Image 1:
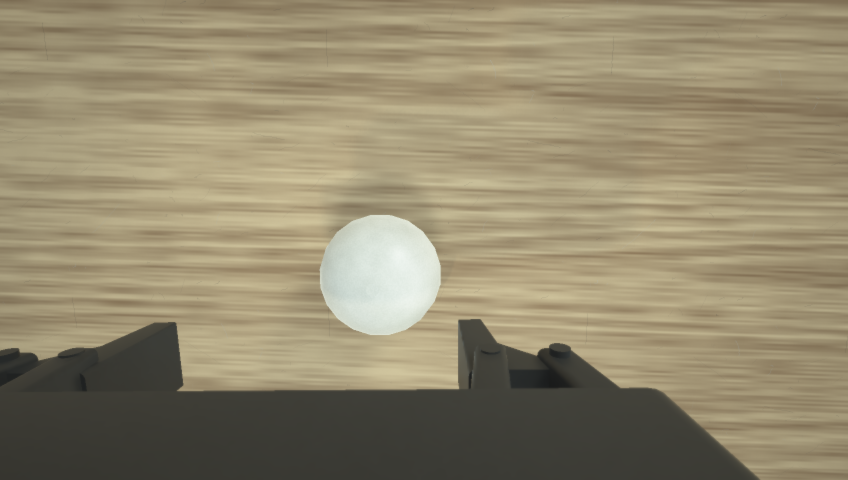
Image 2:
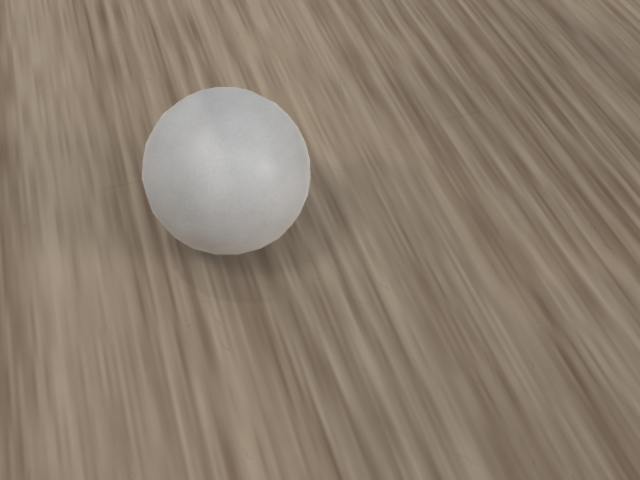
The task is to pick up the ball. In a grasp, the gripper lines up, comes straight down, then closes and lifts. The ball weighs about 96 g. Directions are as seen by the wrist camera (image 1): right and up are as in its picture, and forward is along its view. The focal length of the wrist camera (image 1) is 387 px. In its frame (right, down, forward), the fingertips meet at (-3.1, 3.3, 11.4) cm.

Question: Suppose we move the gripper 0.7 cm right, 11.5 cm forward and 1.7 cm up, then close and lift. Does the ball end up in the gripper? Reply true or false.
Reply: true

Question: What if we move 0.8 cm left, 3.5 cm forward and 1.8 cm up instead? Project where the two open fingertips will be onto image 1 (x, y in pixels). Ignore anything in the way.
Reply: (215, 280) and (428, 277)

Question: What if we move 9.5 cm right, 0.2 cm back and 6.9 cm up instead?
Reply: (503, 117) and (790, 112)

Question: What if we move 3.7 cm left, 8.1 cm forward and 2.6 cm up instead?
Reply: (208, 256) and (370, 254)

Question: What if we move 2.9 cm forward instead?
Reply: (230, 329) and (451, 327)
